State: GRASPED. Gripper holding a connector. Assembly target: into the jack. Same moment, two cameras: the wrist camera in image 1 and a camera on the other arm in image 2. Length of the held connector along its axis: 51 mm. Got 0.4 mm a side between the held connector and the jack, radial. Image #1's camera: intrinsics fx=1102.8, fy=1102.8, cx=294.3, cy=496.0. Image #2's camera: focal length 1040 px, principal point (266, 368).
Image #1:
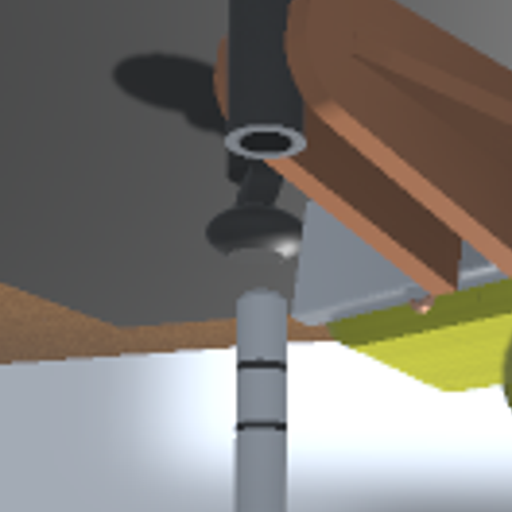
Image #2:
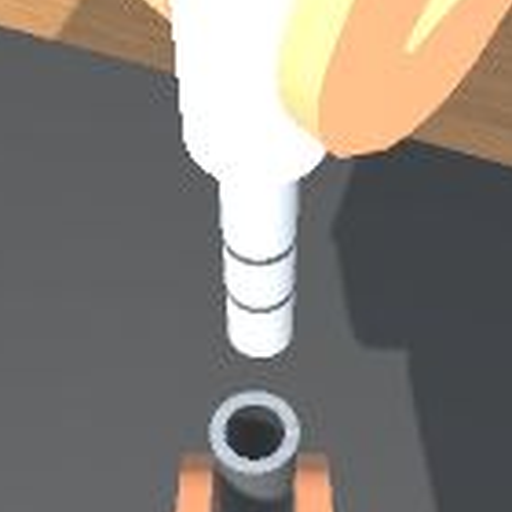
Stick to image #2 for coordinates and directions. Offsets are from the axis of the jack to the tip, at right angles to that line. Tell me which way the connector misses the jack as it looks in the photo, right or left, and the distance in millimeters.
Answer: Right, 0.8 millimeters
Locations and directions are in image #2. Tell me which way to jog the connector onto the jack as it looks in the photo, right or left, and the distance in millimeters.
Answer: Left, 0.8 millimeters
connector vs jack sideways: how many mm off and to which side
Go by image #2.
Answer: 0.8 mm, right
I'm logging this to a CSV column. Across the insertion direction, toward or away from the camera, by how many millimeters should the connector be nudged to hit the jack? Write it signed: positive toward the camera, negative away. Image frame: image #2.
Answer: 1.1
